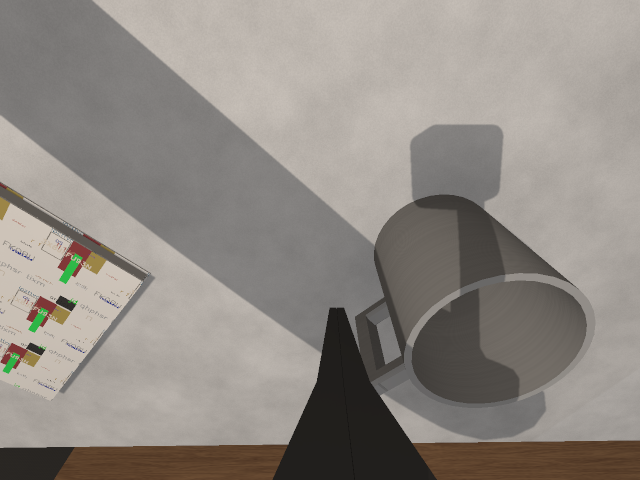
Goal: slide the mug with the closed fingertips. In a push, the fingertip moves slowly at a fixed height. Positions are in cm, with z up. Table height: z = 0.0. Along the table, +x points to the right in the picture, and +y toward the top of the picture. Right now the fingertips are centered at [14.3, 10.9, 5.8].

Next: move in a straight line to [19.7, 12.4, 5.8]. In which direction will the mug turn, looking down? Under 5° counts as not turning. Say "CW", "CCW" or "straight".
CW

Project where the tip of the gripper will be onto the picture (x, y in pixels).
[438, 292]

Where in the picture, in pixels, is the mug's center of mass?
[445, 287]

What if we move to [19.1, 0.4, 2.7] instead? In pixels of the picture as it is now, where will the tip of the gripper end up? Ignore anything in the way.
[390, 389]

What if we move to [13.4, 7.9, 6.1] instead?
[318, 356]

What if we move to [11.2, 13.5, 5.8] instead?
[275, 274]

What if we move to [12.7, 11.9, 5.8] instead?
[307, 299]

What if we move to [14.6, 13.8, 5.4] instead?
[341, 266]

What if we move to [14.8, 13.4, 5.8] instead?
[346, 276]

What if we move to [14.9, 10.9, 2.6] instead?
[342, 280]

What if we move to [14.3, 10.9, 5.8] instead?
[336, 313]
